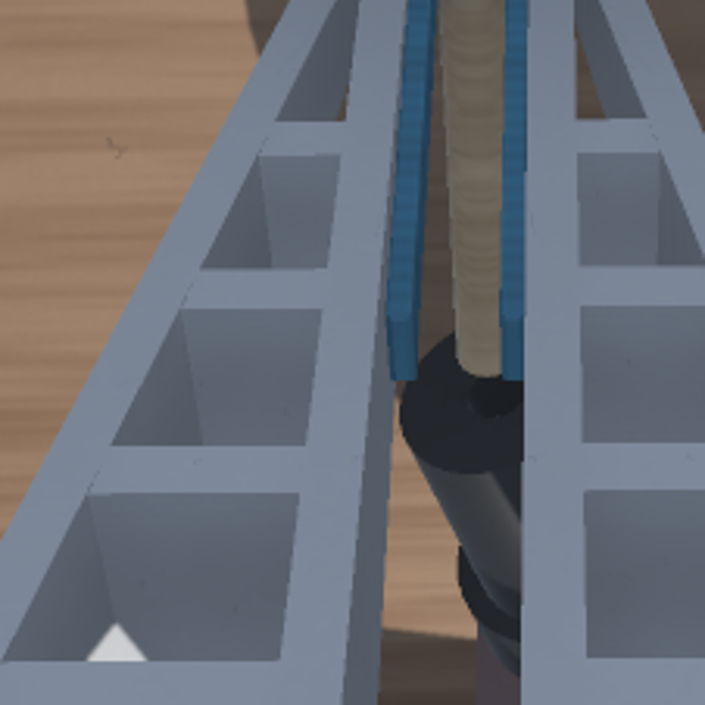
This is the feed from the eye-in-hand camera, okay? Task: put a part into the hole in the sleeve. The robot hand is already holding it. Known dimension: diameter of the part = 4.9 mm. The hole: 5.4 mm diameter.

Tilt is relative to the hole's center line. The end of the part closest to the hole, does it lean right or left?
It leans left.
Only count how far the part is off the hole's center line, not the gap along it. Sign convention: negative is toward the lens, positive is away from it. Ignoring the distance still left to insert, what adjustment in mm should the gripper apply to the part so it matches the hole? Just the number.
3.7
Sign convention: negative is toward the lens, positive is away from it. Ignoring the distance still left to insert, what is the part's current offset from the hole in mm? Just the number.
-3.7
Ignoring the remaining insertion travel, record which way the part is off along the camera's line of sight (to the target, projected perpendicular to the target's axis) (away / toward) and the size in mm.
Toward, 3.7 mm
